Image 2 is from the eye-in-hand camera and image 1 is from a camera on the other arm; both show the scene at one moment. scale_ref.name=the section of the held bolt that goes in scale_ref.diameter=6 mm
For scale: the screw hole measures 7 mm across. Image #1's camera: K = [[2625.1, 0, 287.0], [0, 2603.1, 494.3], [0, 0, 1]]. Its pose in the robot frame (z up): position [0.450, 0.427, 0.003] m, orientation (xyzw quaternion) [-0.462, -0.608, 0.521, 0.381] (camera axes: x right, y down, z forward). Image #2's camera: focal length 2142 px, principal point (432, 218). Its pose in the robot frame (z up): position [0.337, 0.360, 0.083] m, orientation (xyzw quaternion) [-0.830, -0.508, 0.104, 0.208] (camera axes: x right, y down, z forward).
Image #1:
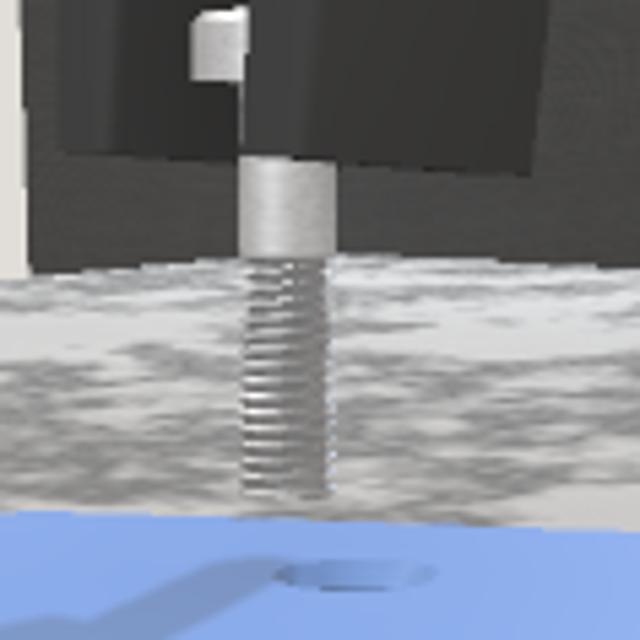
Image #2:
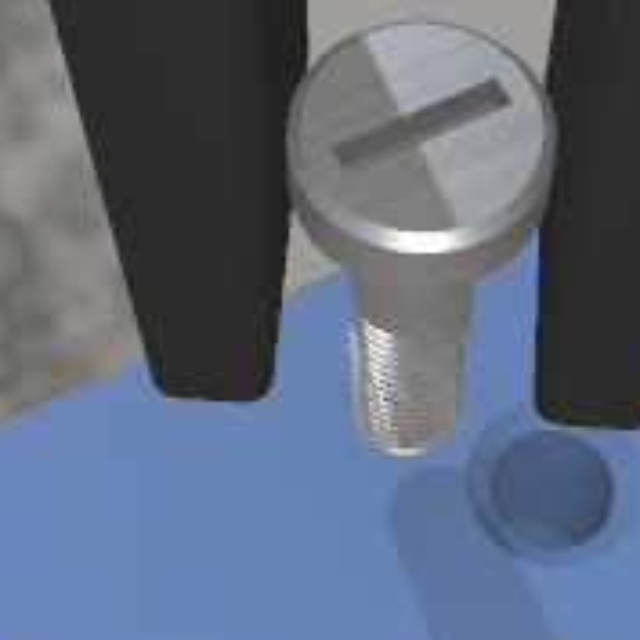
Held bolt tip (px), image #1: (286, 494)
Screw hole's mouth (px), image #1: (356, 574)
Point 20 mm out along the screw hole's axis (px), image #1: (352, 229)
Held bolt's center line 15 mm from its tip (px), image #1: (287, 247)
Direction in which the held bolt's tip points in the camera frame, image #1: [-0.01, 0.99, 0.14]
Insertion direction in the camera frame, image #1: [0.02, 0.99, 0.17]
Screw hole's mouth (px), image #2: (554, 480)
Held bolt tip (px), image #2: (403, 406)
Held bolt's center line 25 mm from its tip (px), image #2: (419, 172)
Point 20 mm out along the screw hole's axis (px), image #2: (593, 332)
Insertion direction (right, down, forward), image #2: [-0.04, 0.45, 0.89]
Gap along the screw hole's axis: 3.4 mm
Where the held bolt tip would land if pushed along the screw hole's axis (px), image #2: (402, 429)
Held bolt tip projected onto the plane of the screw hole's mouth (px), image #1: (287, 550)
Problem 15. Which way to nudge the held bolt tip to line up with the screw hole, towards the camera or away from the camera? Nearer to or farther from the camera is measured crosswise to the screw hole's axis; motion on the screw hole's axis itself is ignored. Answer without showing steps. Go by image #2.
Towards
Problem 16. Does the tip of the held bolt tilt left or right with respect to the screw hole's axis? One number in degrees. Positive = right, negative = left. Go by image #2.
0
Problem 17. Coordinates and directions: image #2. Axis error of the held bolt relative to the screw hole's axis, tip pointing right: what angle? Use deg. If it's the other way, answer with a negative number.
0
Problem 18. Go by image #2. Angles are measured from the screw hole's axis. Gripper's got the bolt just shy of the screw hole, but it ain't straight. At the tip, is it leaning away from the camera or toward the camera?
Toward
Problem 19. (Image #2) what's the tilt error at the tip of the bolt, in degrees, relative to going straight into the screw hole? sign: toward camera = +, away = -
+2°
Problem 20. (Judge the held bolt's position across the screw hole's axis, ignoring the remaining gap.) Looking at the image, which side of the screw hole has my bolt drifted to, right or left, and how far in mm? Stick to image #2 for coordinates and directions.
Left, 8.7 mm
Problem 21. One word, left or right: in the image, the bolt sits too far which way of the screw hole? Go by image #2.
left
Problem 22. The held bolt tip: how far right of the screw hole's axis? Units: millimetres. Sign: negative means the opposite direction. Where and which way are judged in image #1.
-4.1
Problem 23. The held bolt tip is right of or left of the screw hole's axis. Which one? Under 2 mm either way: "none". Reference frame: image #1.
Left
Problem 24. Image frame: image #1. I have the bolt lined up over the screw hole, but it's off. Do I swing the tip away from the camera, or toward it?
Away from the camera.
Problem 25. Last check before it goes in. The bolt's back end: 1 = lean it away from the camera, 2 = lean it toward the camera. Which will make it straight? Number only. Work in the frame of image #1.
2
